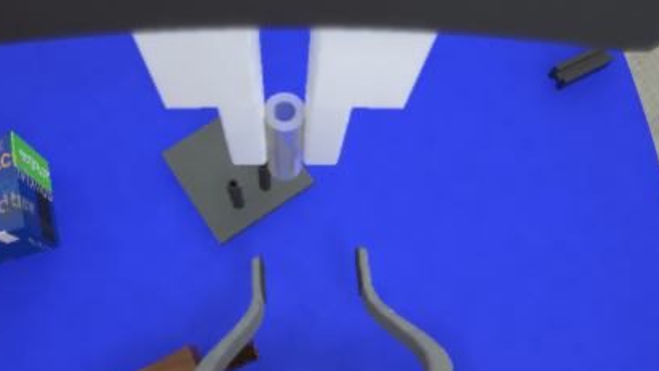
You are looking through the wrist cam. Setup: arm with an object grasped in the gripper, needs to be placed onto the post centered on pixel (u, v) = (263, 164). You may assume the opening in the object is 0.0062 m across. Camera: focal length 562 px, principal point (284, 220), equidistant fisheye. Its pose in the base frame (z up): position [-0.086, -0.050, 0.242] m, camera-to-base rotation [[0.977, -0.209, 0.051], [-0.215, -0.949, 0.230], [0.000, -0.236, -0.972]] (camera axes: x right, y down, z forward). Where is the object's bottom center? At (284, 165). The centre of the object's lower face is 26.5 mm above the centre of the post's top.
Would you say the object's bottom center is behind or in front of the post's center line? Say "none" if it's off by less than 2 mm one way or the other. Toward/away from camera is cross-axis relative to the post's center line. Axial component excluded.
in front
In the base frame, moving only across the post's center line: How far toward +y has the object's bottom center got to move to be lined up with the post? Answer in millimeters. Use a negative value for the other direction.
11
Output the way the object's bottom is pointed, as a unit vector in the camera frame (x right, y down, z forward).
[0.00, 0.24, 0.97]
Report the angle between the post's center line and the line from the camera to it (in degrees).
19
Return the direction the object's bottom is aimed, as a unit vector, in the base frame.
[0.00, 0.00, -1.00]
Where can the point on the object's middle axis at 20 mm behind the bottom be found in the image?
(284, 143)
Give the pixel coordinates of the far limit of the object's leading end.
(283, 149)
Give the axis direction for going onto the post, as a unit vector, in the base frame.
[0.00, 0.00, -1.00]
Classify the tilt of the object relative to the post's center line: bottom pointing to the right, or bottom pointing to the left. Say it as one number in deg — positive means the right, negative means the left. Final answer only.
0
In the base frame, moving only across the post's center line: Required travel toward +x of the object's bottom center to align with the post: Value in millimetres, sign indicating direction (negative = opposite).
-6
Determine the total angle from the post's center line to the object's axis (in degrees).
0
